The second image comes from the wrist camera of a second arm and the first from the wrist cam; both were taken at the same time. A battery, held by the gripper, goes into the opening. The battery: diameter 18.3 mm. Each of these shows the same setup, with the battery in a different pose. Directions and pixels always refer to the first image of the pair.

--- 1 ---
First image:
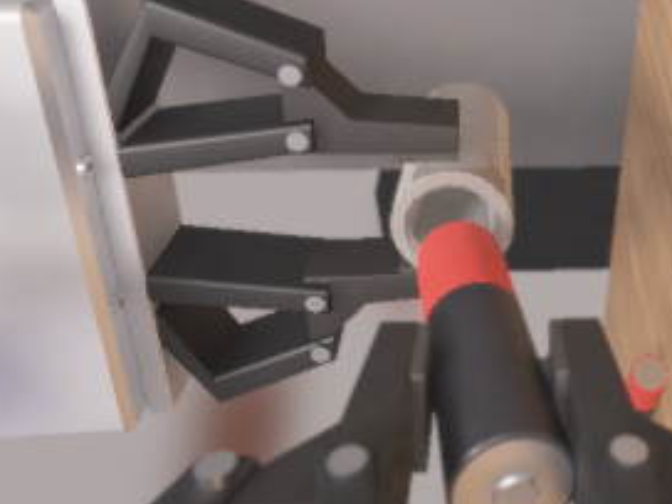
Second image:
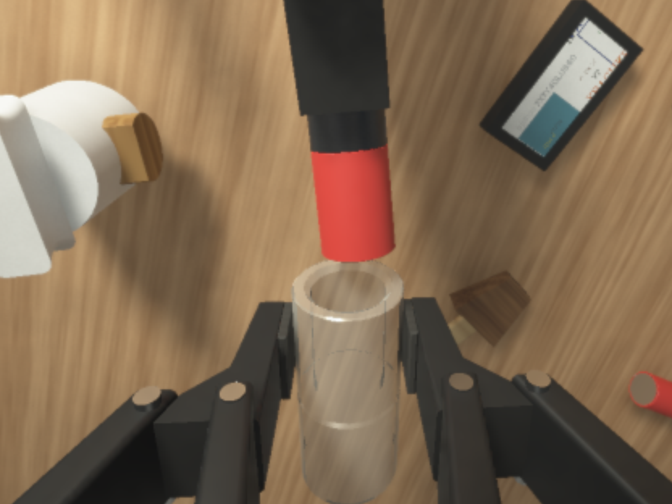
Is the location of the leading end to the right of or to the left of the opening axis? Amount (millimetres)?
2 mm right
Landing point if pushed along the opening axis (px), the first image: (460, 236)

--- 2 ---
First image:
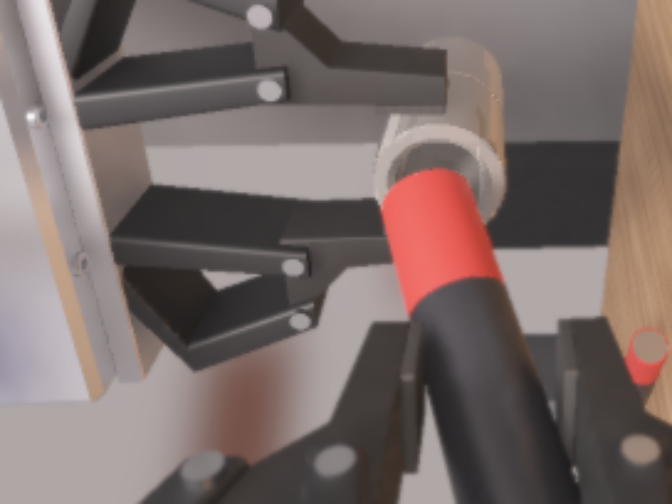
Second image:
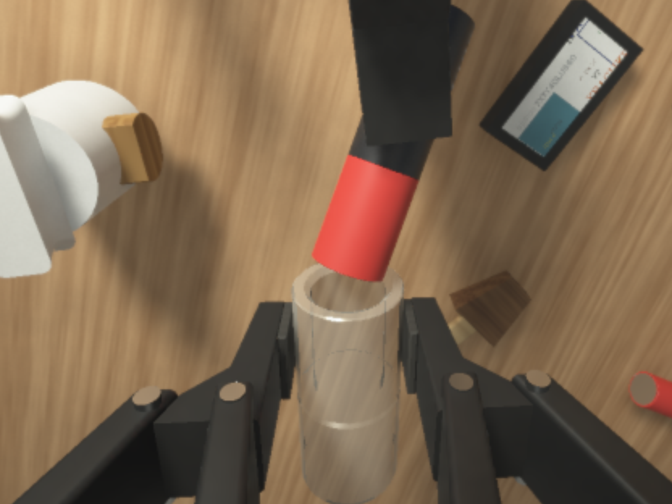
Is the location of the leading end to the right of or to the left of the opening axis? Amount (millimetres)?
2 mm left
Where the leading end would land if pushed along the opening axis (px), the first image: (428, 183)

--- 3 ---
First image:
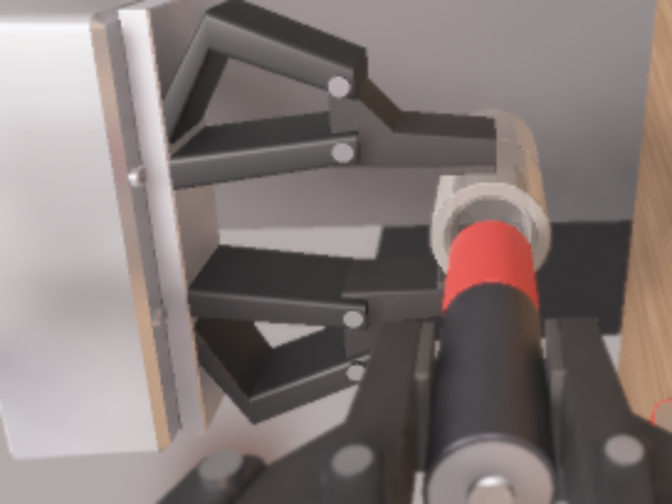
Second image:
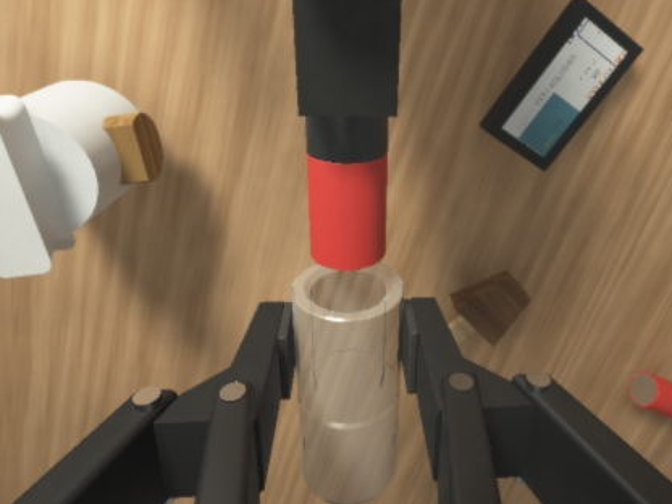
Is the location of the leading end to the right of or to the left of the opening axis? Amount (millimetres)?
0 mm
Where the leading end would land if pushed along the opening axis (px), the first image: (491, 238)

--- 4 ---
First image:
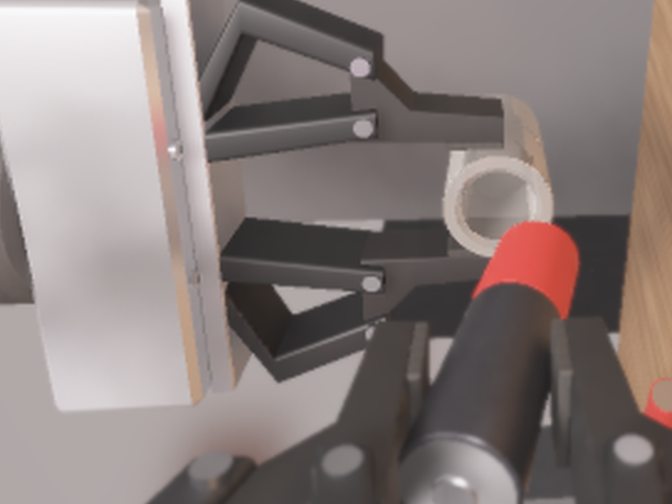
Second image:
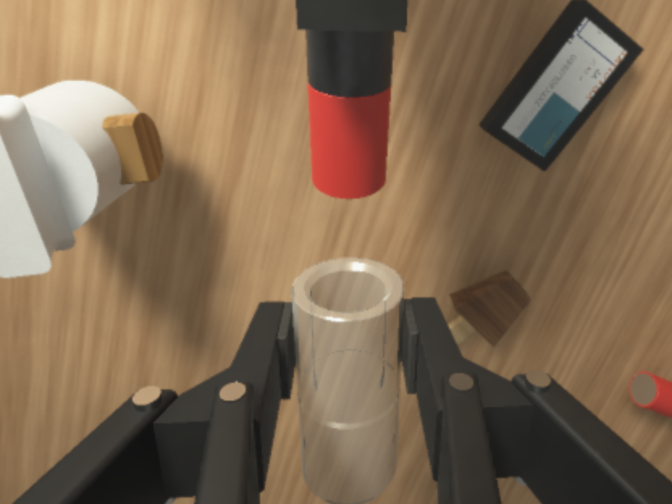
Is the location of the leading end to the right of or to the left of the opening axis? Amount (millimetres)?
8 mm right
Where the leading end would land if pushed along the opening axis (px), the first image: (531, 209)

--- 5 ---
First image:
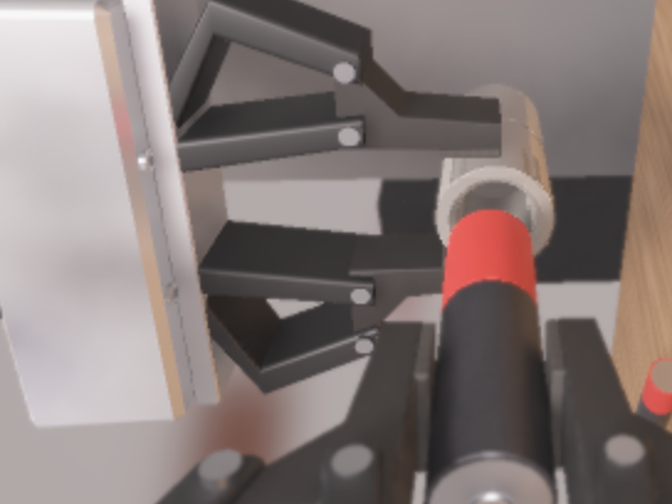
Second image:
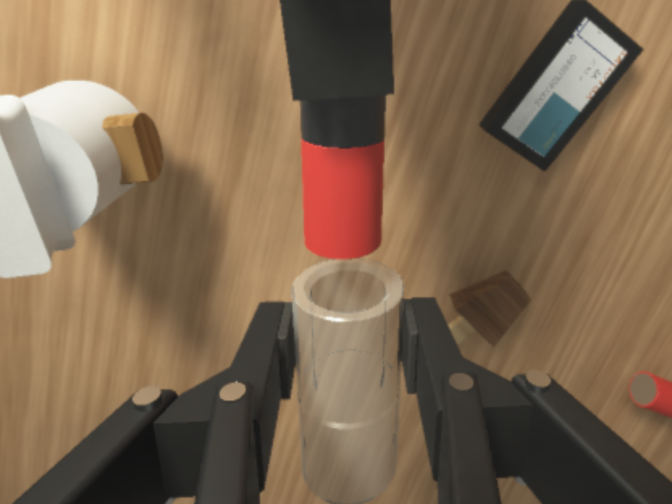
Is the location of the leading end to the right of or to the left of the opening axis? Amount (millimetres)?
1 mm left
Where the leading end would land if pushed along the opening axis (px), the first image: (490, 216)
